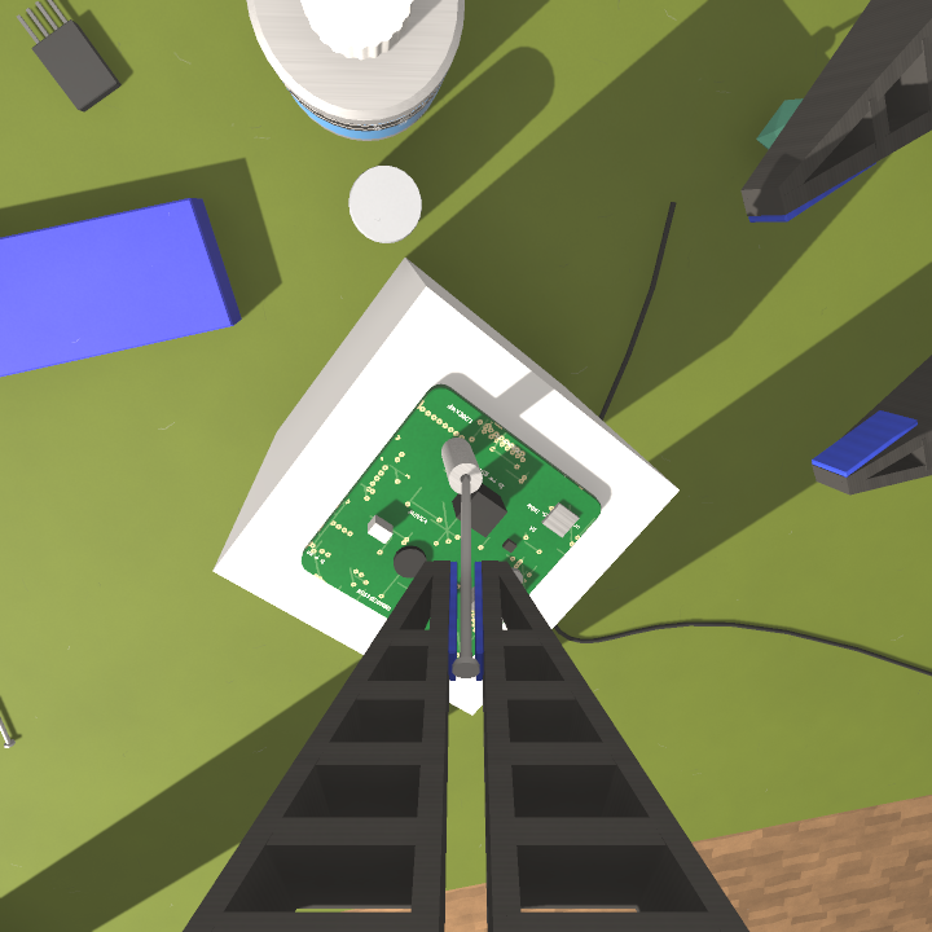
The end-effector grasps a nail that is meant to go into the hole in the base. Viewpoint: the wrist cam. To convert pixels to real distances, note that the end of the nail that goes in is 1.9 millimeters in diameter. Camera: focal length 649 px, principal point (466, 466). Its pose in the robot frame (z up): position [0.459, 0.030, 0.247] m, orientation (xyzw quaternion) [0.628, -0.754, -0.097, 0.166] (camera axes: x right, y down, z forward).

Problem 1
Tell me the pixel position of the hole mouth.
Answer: (465, 479)
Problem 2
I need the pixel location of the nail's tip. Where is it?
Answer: (465, 476)
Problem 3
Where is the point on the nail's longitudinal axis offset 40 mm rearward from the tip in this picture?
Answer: (465, 643)
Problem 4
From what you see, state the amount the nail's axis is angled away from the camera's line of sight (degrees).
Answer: 40.0 degrees
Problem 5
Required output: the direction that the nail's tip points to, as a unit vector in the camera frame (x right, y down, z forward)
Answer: [0.00, -0.63, 0.78]
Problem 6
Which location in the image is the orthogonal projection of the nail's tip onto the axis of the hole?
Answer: (465, 479)
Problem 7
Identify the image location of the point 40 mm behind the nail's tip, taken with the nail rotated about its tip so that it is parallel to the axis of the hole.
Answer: (501, 578)
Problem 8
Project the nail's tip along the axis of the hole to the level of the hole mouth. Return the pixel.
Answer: (465, 475)
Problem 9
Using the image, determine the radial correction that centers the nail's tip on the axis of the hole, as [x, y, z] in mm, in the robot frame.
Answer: [-0.7, 0.1, 0.0]
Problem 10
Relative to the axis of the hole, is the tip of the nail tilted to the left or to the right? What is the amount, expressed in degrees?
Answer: right, 12.1 degrees
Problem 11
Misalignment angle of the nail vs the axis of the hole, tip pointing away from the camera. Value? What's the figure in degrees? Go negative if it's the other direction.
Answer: -15.4
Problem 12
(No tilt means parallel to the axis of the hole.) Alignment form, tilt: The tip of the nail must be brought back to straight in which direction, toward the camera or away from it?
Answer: The tip must be brought back 15.4° away from the camera.
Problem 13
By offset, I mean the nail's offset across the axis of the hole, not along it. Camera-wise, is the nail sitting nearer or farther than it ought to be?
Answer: nearer
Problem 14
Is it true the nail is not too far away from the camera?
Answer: Yes
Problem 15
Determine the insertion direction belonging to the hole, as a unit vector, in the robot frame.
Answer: [0.00, 0.00, -1.00]
